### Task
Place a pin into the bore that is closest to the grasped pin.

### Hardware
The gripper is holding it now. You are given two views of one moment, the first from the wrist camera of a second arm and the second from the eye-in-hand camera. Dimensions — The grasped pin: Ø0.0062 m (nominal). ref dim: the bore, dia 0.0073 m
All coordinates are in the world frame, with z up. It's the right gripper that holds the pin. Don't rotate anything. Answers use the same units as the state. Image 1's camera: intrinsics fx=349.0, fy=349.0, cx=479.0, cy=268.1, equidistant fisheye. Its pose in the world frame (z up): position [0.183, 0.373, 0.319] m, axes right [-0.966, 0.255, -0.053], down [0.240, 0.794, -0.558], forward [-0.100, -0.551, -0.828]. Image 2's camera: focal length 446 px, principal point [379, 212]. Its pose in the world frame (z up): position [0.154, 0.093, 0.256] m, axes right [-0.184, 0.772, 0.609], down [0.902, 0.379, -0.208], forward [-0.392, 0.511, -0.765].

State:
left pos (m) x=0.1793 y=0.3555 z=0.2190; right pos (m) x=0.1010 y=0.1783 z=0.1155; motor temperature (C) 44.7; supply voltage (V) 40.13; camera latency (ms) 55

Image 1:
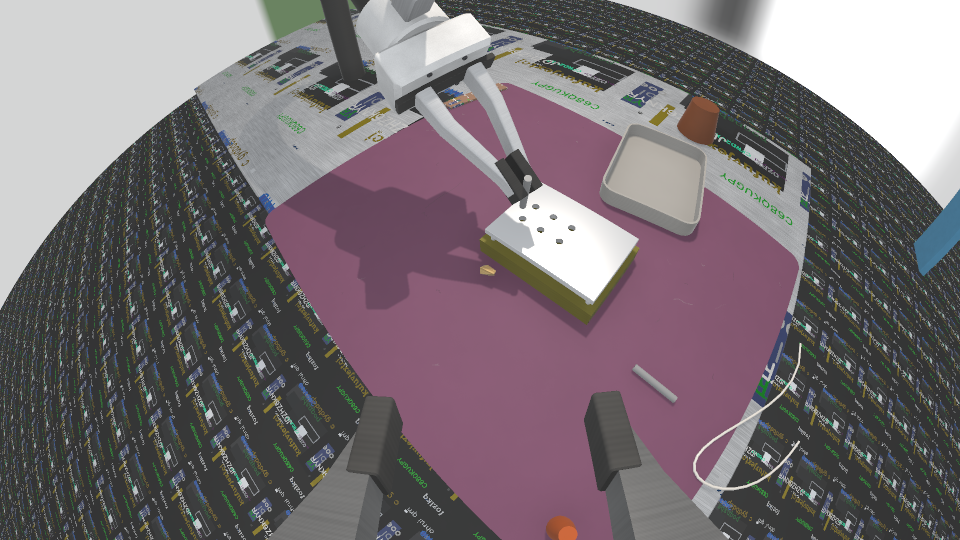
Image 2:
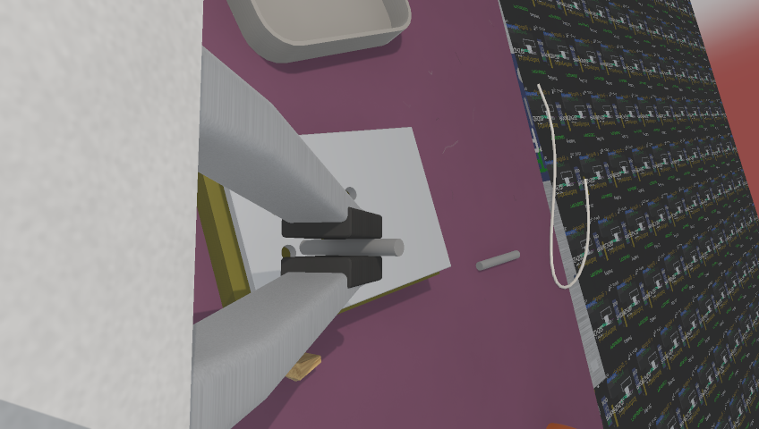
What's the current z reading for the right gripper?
0.1155
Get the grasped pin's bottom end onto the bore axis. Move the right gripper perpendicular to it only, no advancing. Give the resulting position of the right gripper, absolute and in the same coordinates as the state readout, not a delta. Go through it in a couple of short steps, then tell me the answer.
Now at x=0.1010 y=0.1783 z=0.1155
Move by x=-0.0004 y=0.0008 z=0.0000
x: 0.1010 - 0.0004 = 0.1006
y: 0.1783 + 0.0008 = 0.1791
z: 0.1155 + 0.0000 = 0.1155
=> x=0.1006 y=0.1791 z=0.1155
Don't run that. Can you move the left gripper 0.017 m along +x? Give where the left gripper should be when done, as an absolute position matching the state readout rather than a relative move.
x=0.1963 y=0.3555 z=0.2190
